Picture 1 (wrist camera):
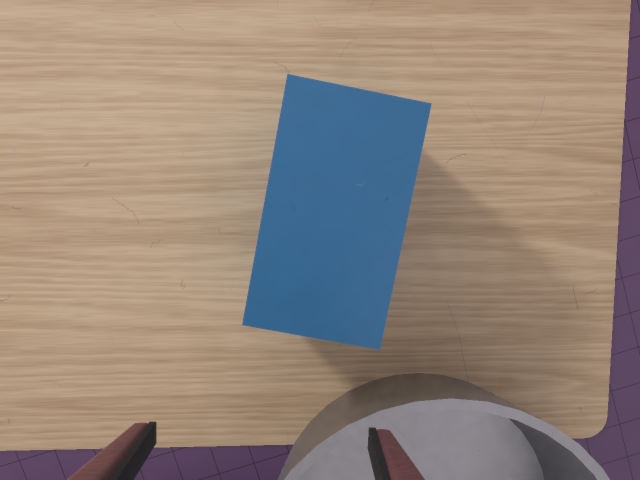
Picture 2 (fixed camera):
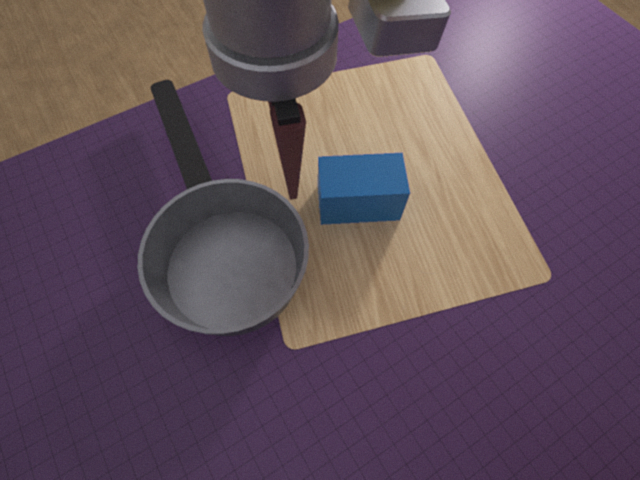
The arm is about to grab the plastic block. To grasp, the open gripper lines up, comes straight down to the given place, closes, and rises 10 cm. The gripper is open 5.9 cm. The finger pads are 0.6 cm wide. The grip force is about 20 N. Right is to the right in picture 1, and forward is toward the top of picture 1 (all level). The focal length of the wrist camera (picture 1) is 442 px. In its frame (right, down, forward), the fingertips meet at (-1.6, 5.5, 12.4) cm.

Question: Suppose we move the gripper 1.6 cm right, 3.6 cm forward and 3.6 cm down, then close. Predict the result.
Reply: It's held firmly, and lifts cleanly.

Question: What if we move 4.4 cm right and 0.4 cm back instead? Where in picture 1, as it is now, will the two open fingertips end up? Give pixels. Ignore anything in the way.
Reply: (316, 444) and (522, 449)

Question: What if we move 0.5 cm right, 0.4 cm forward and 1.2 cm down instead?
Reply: (186, 398) and (378, 403)

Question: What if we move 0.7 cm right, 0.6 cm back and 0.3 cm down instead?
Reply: (184, 446) and (389, 451)

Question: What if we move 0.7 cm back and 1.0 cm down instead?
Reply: (168, 437) and (363, 443)

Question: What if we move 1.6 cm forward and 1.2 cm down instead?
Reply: (169, 359) and (363, 365)
